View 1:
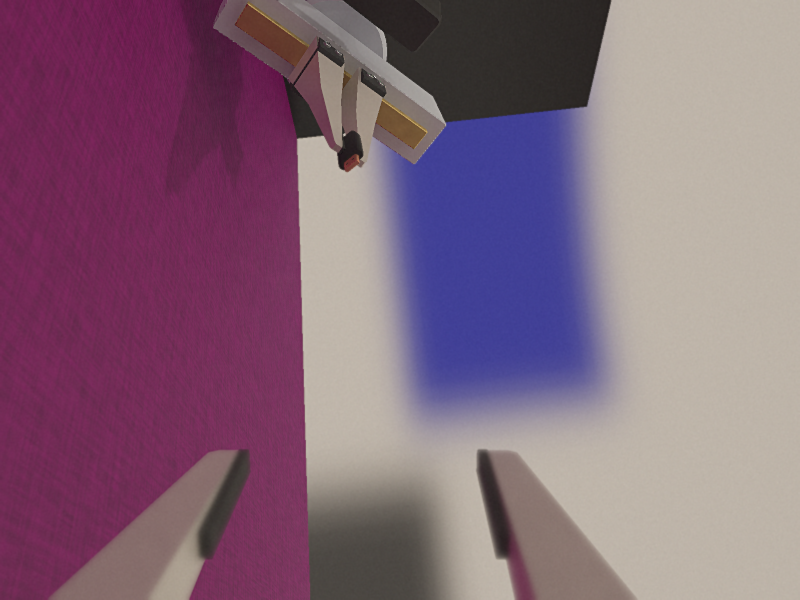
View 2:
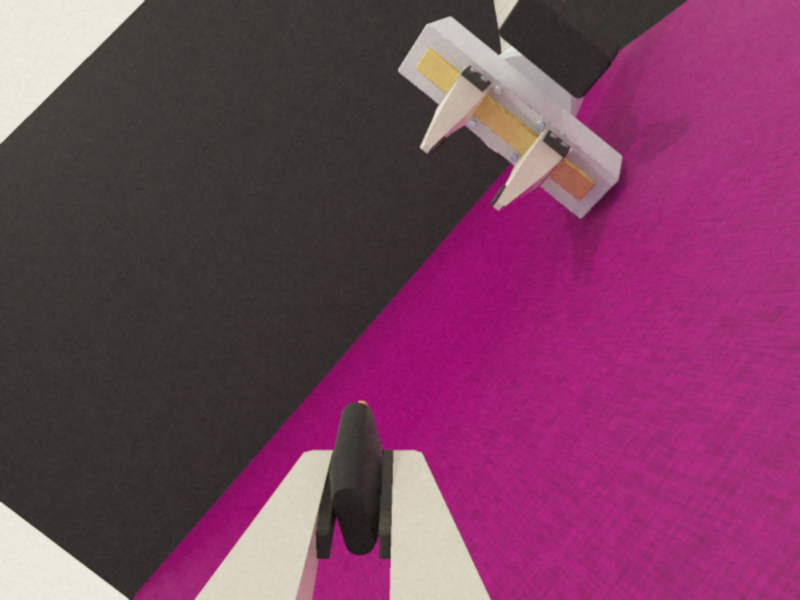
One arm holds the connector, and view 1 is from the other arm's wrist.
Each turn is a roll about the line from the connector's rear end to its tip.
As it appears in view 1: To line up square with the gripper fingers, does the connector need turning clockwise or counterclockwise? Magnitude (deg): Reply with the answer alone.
14° counterclockwise
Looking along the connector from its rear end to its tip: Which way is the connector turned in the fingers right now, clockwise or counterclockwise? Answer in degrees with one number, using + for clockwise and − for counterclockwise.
-14
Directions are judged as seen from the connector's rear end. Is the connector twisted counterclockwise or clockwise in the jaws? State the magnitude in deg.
14° counterclockwise
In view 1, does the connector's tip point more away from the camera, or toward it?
toward
